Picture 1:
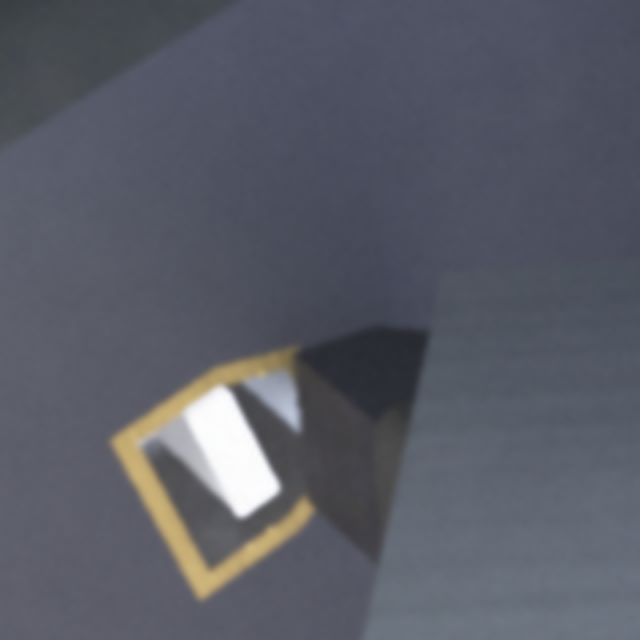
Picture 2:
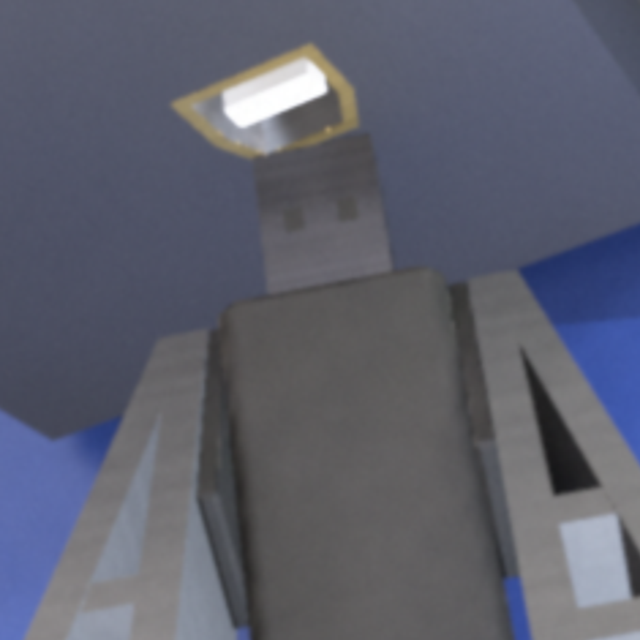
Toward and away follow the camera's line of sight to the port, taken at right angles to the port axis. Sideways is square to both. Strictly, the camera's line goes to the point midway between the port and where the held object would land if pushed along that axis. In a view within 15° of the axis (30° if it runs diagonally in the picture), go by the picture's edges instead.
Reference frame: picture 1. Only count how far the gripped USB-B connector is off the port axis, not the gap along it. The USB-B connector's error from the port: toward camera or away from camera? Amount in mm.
Away from camera, 2 mm.
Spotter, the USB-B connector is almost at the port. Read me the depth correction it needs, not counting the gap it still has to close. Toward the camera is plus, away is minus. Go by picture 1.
+2 mm
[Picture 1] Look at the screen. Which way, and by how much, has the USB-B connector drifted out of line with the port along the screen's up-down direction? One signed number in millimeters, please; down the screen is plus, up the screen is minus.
-6 mm
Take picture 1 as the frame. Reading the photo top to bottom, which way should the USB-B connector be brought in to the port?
Toward the bottom
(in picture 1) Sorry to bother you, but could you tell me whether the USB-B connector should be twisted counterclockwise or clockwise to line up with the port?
Counterclockwise
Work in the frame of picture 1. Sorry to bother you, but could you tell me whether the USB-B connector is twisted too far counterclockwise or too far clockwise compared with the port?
Clockwise
